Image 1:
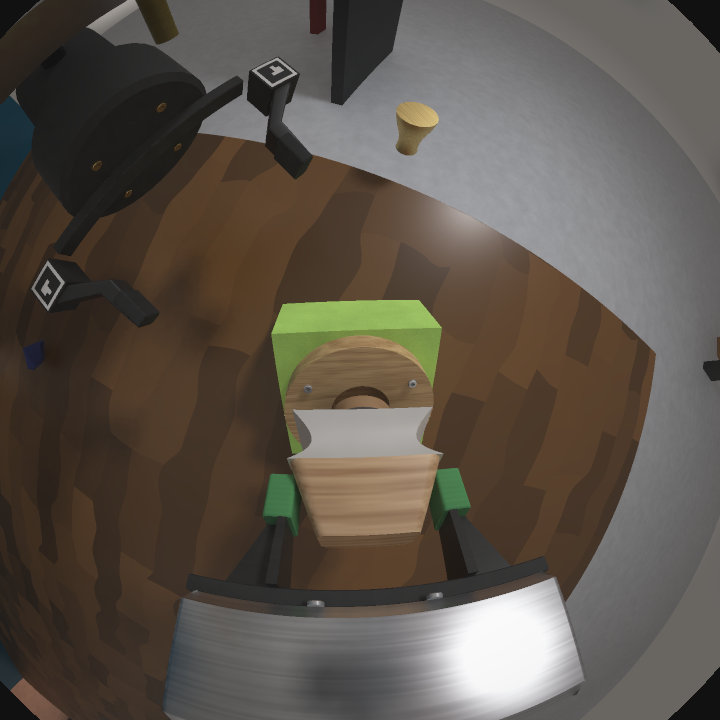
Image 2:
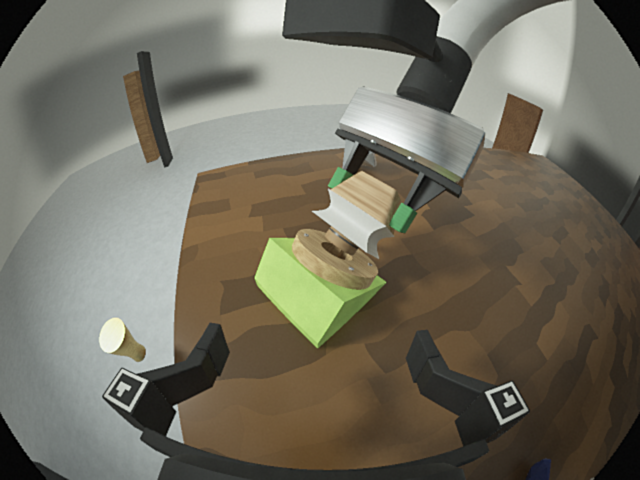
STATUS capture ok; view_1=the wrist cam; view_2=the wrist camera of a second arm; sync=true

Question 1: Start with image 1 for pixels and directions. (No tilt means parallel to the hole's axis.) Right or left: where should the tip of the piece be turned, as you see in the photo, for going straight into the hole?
left
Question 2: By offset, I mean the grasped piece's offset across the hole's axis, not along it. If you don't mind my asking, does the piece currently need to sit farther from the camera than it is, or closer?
farther
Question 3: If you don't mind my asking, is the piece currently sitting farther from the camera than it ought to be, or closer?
closer
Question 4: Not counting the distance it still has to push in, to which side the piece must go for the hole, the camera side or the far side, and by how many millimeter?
To the far side, 2.3 mm.
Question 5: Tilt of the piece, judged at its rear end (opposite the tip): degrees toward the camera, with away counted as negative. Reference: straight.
-13°
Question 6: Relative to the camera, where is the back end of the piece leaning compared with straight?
Away from the camera
